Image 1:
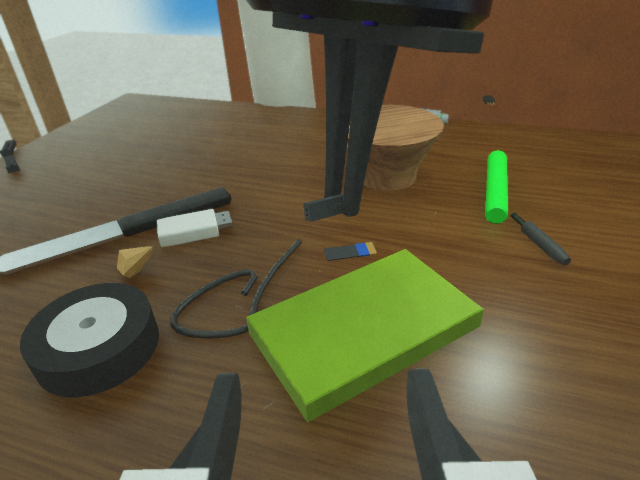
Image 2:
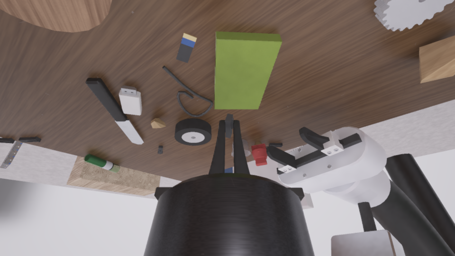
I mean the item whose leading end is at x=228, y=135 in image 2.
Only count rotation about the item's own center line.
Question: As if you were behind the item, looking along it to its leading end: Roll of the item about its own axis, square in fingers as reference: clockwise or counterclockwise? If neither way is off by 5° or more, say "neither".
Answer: Clockwise

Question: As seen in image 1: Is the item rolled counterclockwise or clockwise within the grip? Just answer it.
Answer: Counterclockwise
